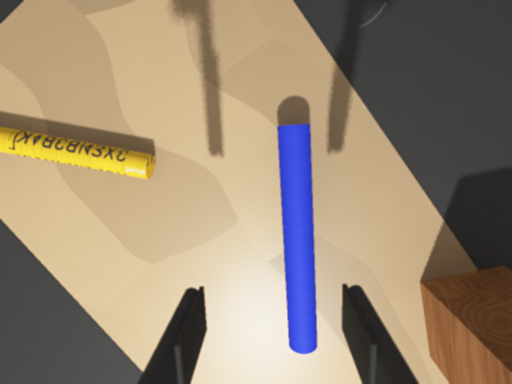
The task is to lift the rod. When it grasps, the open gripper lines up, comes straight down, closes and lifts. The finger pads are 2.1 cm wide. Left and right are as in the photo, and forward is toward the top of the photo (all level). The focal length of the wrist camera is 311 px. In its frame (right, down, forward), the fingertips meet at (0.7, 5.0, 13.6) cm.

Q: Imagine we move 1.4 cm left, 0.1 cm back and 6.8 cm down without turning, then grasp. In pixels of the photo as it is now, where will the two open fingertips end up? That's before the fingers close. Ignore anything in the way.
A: (205, 251) and (295, 249)

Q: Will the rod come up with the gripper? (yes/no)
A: no
